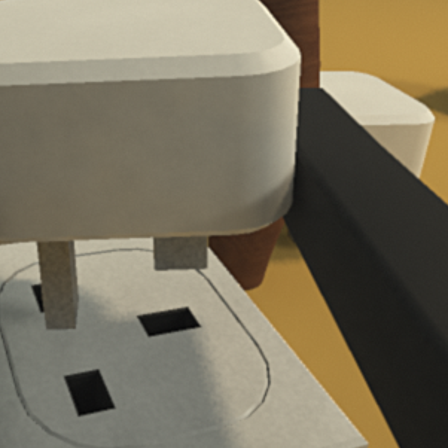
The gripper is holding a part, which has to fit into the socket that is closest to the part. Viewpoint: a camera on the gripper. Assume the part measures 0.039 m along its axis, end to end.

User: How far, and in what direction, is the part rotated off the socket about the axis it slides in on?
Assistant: 19.8 degrees clockwise
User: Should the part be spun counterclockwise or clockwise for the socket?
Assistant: Counterclockwise
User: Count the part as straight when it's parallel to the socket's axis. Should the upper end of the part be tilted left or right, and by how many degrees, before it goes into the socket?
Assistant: Right, 6.6 degrees
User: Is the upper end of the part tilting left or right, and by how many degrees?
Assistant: Left, 6.6 degrees
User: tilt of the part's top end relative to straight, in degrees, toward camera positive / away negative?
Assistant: +1.7°
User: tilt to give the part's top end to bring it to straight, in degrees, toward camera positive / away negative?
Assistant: -1.7°
